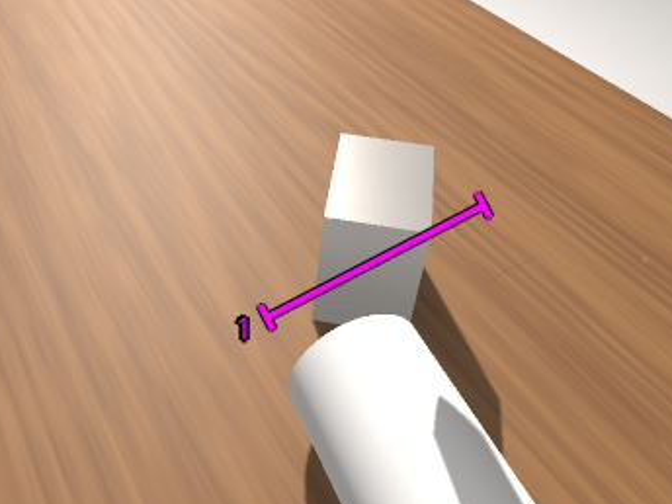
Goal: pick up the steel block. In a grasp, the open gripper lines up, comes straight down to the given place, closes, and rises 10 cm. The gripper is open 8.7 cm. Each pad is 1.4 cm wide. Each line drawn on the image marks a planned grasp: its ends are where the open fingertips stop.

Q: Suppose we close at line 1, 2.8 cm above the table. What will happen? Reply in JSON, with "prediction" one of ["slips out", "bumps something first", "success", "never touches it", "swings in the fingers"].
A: {"prediction": "slips out"}
